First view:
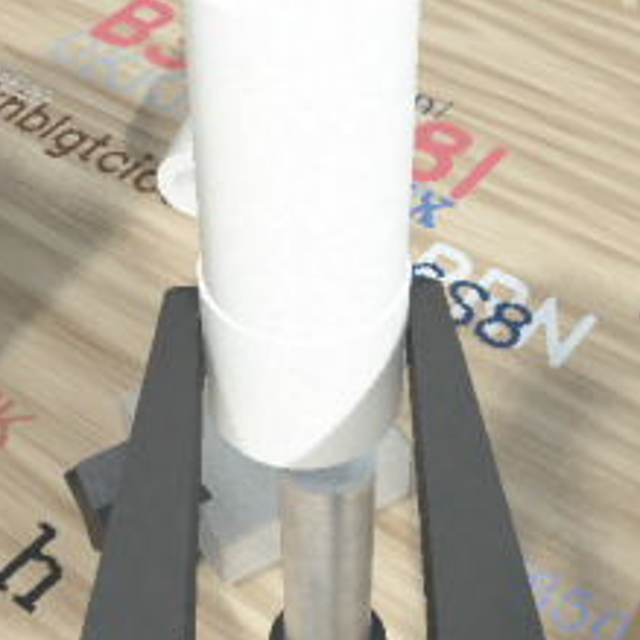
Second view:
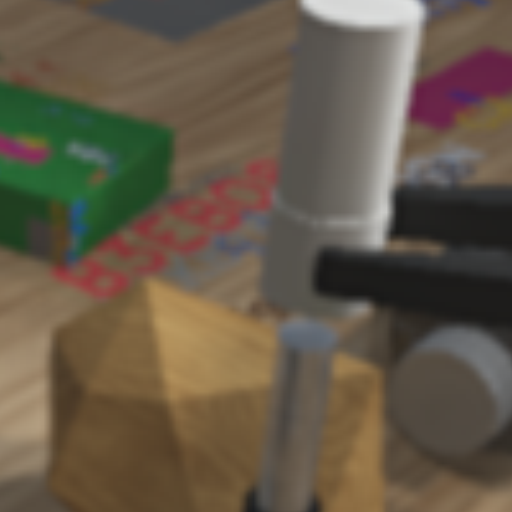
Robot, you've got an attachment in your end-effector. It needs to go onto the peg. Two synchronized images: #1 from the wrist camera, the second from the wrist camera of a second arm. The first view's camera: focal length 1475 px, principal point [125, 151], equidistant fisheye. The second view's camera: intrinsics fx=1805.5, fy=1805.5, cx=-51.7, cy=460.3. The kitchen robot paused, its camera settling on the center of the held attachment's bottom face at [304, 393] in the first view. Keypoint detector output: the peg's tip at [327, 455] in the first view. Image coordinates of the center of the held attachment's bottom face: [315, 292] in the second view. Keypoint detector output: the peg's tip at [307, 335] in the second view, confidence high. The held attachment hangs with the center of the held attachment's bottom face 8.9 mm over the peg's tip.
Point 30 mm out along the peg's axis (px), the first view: [323, 216]
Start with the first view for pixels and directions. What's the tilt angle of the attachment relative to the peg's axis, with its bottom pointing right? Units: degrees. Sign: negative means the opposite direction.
-1
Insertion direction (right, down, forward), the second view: [-0.01, 0.81, 0.58]
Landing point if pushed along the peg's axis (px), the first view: [305, 455]
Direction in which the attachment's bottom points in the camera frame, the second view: [-0.03, 0.82, 0.57]
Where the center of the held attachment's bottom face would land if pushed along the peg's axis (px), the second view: [308, 341]
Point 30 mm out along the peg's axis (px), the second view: [332, 162]
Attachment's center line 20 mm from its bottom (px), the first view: [303, 230]
